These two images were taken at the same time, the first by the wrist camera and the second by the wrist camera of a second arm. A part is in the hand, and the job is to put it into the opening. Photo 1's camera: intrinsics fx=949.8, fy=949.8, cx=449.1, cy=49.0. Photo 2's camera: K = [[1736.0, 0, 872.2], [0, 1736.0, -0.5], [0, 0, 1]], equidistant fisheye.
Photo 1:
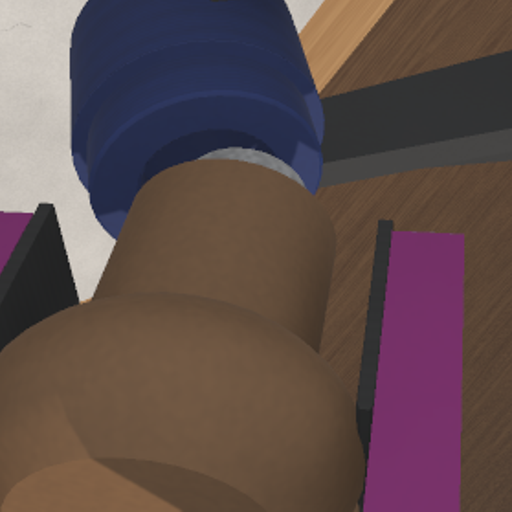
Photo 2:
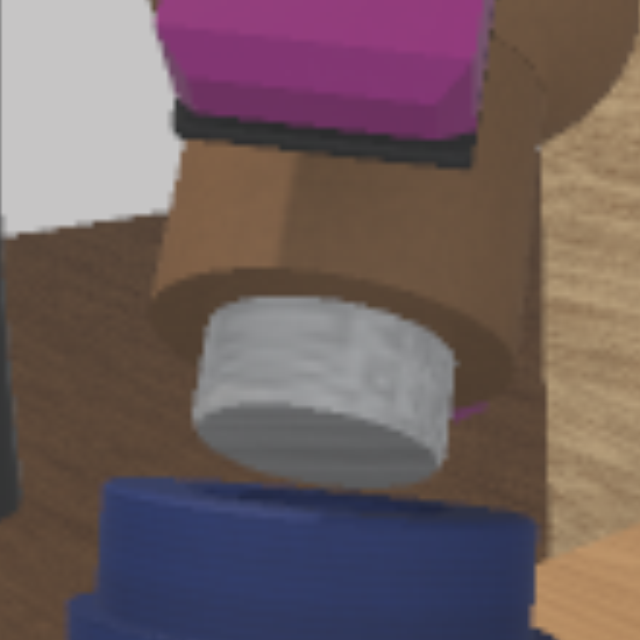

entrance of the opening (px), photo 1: (210, 183)
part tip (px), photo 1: (245, 195)
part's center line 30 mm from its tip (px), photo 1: (162, 478)
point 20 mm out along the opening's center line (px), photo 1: (238, 342)
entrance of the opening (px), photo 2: (319, 499)
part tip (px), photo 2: (317, 449)
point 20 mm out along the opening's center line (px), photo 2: (349, 126)
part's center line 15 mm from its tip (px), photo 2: (355, 189)
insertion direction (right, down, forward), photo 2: [-0.04, 0.97, -0.25]
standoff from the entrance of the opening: 3 mm
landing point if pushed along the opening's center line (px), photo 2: (313, 502)
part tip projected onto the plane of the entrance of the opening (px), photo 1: (241, 177)
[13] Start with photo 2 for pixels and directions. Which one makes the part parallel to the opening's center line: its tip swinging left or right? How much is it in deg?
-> right, 3.9°
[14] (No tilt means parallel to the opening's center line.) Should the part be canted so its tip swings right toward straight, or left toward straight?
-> Right
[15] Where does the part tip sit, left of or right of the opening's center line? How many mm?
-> 0 mm
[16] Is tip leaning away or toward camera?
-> toward
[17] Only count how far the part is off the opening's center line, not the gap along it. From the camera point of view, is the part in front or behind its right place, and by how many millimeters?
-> In front, 3 mm
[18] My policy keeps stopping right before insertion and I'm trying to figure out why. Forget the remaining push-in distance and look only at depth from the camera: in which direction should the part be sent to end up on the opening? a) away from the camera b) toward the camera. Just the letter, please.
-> a
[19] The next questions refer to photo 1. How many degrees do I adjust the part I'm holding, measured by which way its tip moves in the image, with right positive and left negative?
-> -19.6°
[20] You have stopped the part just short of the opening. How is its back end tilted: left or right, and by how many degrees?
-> Left, 19.6°
